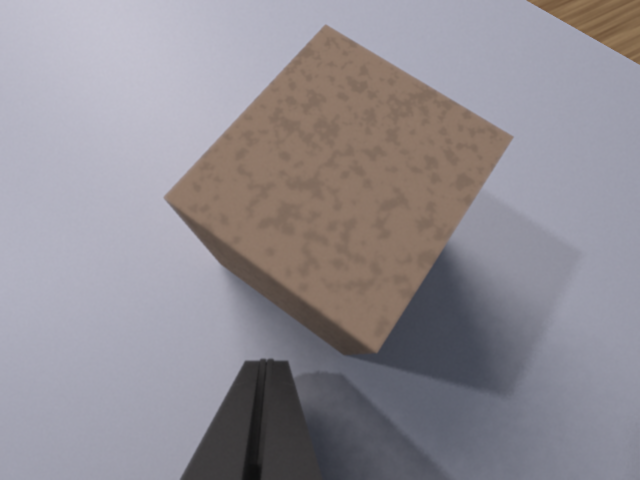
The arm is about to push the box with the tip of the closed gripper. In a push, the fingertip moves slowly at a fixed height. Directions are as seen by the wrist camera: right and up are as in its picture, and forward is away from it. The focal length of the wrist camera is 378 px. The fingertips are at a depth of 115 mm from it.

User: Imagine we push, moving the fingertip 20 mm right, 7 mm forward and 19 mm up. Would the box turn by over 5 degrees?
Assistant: Yes
